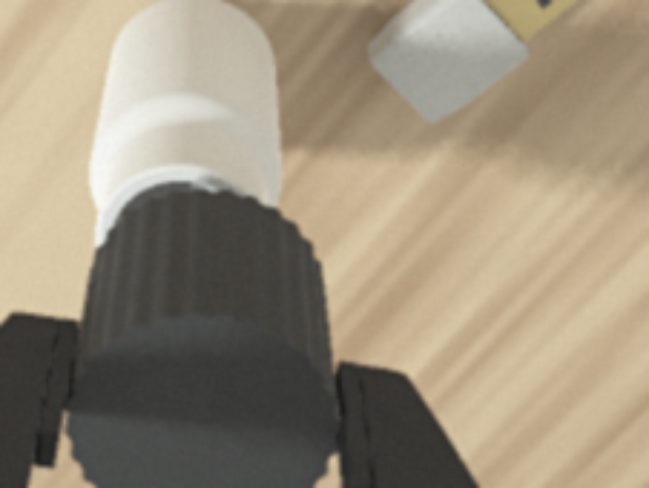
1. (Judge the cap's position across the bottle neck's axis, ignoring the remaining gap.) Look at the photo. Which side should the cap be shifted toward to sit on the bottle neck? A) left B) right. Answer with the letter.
A

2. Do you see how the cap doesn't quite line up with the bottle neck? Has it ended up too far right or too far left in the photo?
It's ended up too far right.

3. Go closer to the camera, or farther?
Closer.

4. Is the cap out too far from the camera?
Yes
